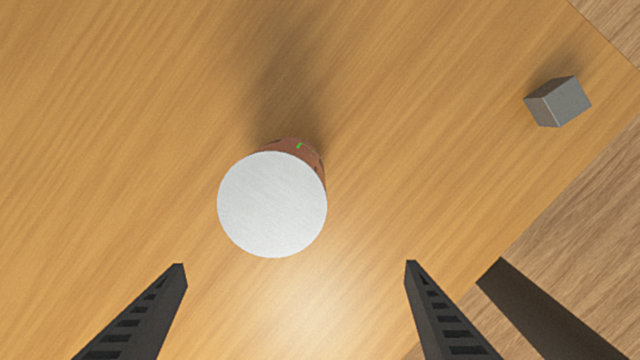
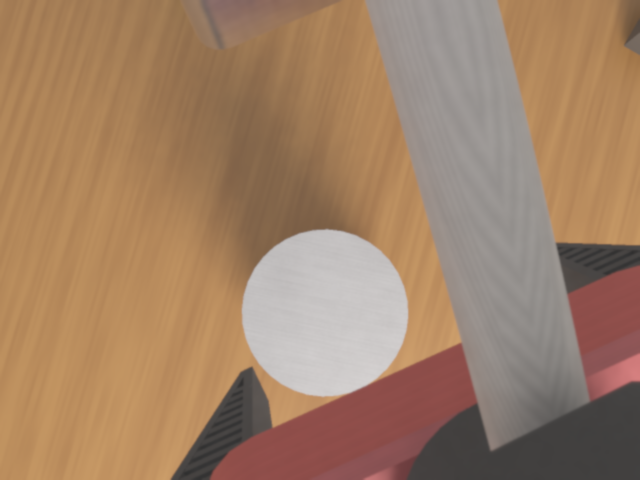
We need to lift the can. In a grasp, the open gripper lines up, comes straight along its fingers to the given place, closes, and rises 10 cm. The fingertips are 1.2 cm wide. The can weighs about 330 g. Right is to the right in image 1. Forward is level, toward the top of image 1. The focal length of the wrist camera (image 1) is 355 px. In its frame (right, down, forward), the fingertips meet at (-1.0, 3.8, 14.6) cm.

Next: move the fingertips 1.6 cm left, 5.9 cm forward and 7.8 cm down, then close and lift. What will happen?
The fingers miss it, and close on air.
